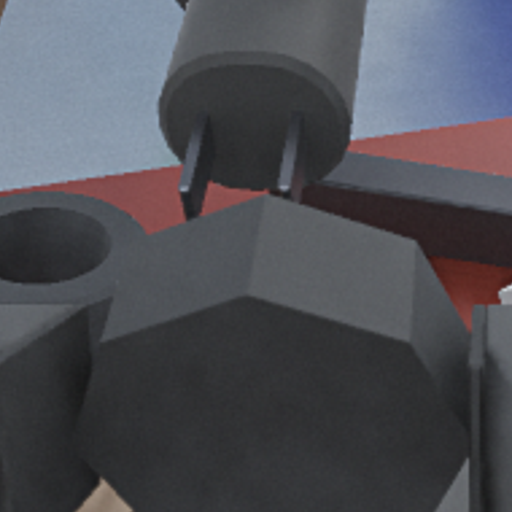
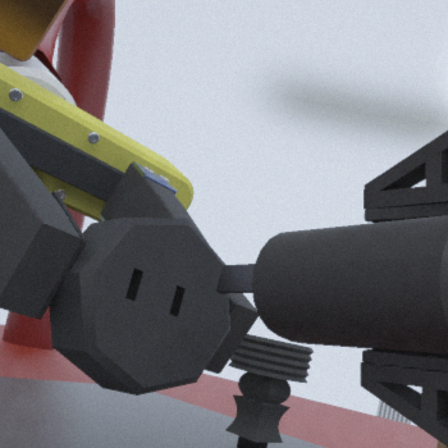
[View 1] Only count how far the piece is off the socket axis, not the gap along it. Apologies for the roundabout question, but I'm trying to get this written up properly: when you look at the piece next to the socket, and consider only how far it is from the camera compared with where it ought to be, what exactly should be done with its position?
Move it farther from the camera
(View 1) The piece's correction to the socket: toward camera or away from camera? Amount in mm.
Away from camera, 2.0 mm.
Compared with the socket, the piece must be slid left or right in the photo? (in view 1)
Right
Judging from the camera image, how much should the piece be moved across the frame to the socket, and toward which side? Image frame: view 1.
12.3 mm toward the right
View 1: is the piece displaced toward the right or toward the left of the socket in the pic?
toward the left
